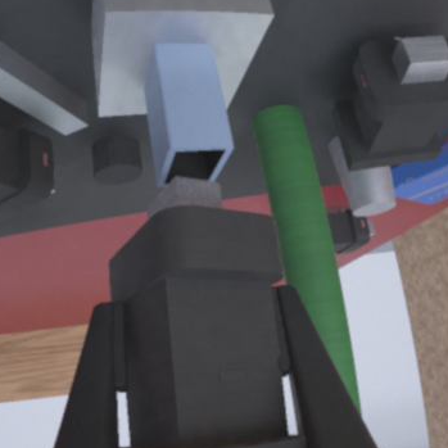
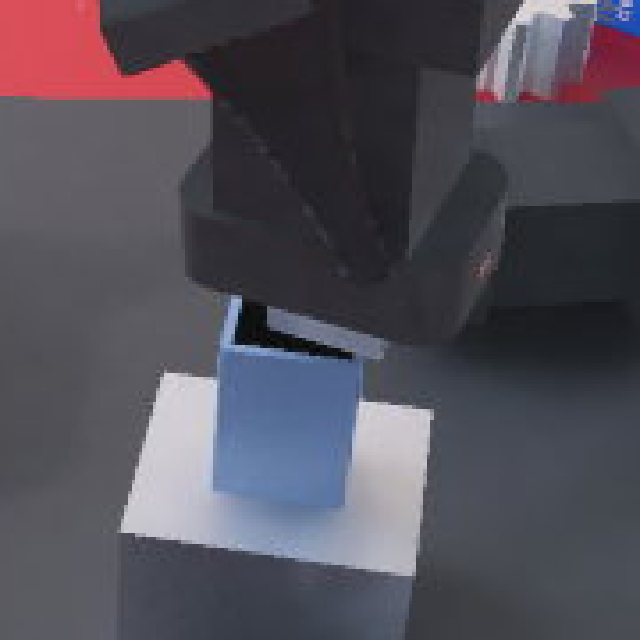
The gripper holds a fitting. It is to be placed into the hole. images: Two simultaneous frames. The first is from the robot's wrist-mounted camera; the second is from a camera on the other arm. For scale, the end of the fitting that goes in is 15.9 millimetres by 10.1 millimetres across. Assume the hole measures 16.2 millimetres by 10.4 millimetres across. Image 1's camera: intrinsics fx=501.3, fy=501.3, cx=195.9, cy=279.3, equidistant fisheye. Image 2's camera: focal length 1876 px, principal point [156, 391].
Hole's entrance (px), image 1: [193, 167]
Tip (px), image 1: [181, 194]
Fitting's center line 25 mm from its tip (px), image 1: [191, 306]
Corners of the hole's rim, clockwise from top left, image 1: [175, 151], [226, 149], [208, 181], [163, 184]
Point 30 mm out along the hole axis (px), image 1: [216, 307]
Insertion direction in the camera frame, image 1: [-0.15, -0.97, 0.19]
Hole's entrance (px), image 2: [296, 327]
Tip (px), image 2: [338, 321]
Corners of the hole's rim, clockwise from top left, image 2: [242, 296], [360, 312], [353, 360], [231, 343]
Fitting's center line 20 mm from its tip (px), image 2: [342, 202]
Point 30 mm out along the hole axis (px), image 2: [316, 139]
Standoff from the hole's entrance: 3.8 mm
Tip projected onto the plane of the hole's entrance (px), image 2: [335, 343]
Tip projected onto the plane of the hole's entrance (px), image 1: [178, 178]

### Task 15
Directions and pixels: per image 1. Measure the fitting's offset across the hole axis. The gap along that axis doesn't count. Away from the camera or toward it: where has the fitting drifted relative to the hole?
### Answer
Away from it

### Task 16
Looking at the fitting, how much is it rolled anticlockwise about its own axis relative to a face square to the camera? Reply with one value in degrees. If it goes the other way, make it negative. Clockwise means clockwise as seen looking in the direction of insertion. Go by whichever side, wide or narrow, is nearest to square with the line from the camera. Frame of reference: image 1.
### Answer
-28

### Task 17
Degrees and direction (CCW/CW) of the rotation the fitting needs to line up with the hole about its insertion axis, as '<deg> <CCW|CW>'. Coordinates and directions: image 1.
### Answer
16 CCW

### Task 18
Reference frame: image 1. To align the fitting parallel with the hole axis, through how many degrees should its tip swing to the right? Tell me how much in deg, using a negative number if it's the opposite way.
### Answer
-3

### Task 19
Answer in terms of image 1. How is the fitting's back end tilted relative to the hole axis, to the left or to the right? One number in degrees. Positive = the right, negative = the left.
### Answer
-3

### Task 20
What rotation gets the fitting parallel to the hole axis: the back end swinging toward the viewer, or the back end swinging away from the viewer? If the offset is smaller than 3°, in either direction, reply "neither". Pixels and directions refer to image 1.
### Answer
Away

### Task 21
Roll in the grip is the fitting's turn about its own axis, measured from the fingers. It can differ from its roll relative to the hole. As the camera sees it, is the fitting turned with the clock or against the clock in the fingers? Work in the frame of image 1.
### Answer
with

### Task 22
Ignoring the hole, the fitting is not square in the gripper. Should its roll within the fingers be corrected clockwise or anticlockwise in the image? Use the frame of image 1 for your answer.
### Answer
Anticlockwise

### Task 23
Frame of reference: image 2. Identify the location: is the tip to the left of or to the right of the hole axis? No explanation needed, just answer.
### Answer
Right

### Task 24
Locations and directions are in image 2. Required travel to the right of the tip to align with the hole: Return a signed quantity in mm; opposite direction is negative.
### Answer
-5.3

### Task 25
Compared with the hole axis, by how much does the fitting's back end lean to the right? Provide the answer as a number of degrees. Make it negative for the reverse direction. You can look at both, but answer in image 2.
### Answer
-4

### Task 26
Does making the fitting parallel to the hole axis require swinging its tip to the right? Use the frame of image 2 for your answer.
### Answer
No
